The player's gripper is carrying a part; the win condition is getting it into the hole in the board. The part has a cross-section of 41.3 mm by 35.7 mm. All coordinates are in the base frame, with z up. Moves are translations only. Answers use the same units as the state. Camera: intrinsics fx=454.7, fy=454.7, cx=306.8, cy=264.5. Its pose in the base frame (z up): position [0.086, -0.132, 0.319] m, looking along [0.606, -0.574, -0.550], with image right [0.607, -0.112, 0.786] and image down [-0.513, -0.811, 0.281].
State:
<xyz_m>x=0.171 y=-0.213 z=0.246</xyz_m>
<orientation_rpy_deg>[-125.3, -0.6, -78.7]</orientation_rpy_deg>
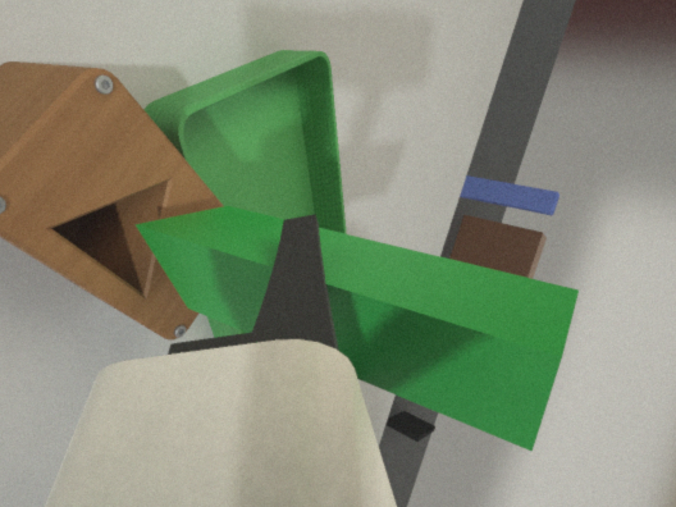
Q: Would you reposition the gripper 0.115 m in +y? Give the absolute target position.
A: x=0.171 y=-0.098 z=0.246

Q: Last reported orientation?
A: [-125.3, -0.6, -78.7]

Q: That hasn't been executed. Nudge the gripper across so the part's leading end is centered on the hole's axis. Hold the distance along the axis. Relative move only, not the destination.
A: x=-0.015 y=0.010 z=0.000
